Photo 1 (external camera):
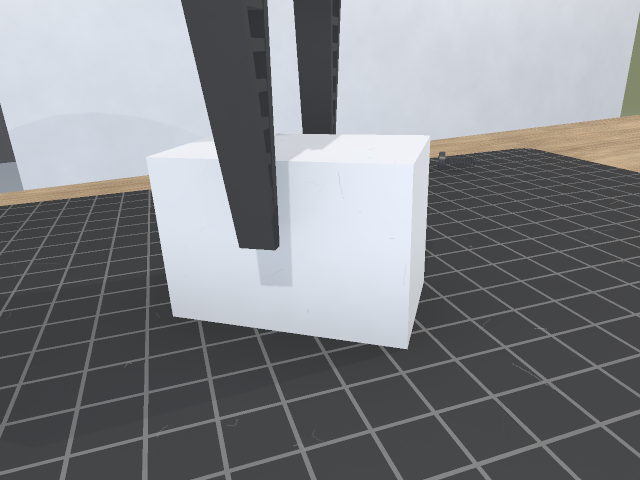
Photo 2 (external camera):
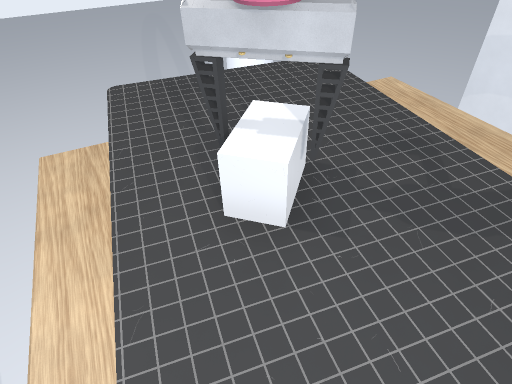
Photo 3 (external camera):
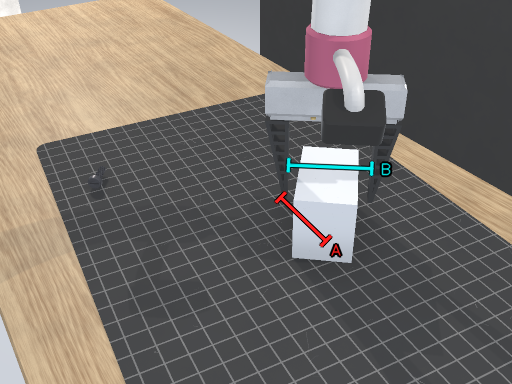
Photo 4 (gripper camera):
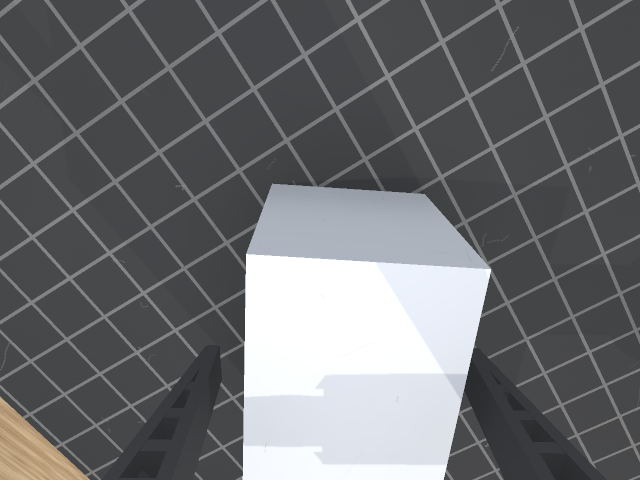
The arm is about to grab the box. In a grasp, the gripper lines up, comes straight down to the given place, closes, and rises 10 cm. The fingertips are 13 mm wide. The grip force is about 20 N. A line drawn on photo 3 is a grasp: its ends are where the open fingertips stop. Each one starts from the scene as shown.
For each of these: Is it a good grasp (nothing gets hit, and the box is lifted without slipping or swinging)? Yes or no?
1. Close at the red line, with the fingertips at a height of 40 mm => No
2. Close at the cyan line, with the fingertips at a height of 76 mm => No
